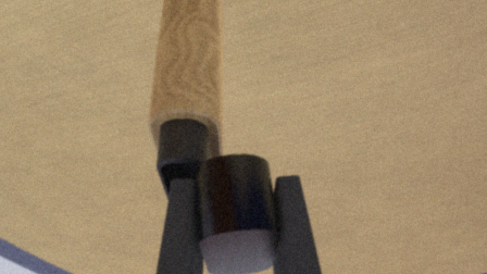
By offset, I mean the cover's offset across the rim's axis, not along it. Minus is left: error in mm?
9.4 mm
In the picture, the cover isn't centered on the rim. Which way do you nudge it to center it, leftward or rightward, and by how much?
Leftward, 9.4 mm
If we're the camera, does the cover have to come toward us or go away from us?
away from us
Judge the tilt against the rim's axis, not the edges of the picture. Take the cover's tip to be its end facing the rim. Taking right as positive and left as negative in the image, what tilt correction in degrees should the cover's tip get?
4°
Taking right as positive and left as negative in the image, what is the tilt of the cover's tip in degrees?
-4°
